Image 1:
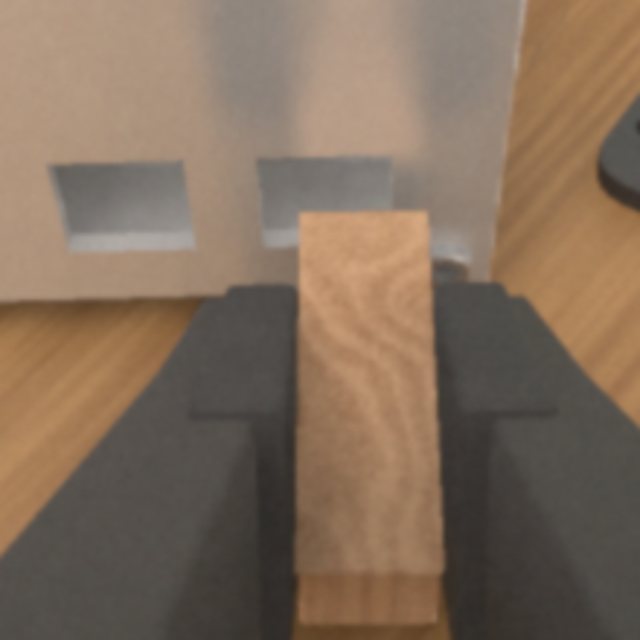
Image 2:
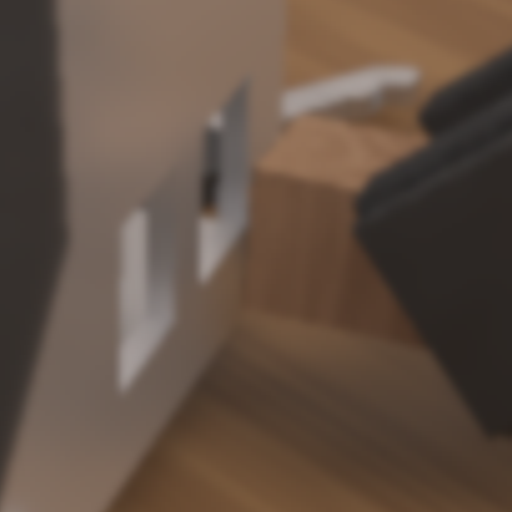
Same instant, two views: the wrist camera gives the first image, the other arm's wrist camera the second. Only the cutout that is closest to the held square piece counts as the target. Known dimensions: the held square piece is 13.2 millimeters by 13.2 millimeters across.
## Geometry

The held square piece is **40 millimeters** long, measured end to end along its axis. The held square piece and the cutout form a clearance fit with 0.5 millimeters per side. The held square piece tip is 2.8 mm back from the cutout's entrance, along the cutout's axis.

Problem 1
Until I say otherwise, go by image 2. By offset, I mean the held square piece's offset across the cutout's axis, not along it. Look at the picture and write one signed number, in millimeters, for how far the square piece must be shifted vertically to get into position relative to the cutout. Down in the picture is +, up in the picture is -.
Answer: -2 mm
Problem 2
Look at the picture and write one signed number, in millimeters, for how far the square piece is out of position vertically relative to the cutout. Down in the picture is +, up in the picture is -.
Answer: +2 mm
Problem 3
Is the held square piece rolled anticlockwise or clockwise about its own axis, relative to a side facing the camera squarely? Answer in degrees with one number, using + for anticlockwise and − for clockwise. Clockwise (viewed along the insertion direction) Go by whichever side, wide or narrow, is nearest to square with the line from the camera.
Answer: +25
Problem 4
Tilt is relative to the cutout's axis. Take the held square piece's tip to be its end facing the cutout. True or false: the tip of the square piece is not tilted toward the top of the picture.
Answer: False
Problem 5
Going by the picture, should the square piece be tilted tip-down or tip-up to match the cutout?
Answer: tip-down
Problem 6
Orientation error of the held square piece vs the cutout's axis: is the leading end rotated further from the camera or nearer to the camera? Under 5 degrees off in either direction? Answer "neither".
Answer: neither
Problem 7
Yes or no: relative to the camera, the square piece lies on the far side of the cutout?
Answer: Yes
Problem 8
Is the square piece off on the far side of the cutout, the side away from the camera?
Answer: Yes
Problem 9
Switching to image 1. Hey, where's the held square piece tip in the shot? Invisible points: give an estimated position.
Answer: [363, 246]
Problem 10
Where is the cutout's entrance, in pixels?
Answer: [325, 202]
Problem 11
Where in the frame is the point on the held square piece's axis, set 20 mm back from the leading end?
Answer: [365, 408]
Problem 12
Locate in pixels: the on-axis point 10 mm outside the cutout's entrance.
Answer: [327, 276]
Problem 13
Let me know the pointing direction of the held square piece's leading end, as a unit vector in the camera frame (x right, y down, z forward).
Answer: [0.00, -0.86, 0.50]
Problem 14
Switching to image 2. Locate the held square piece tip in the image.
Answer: [268, 209]
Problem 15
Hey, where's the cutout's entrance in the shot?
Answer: [225, 178]
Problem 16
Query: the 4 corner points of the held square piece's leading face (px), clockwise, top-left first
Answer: [297, 112], [282, 249], [238, 307], [252, 166]
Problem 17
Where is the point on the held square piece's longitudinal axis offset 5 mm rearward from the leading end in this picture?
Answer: [322, 220]
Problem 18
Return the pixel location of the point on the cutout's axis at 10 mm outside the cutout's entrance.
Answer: [337, 192]
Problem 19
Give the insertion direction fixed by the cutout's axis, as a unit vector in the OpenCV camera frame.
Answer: [-0.97, -0.11, 0.21]
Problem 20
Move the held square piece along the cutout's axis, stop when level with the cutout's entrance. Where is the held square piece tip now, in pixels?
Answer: [237, 204]
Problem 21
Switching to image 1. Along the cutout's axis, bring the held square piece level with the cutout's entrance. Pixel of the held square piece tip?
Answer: [362, 226]
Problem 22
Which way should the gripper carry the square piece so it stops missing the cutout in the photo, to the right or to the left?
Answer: It should carry it to the left.
